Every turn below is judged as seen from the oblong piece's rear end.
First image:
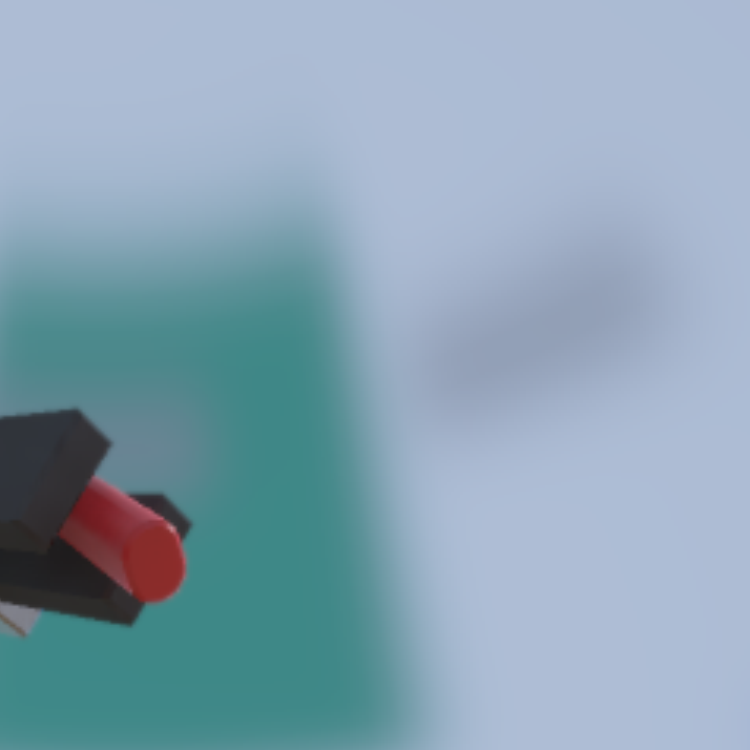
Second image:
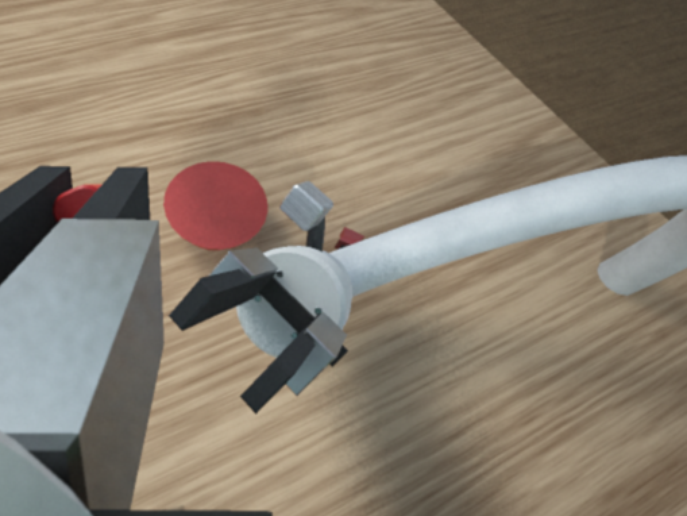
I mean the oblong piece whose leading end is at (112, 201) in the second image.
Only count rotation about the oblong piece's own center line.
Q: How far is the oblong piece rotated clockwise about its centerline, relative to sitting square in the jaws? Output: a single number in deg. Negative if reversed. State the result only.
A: -26
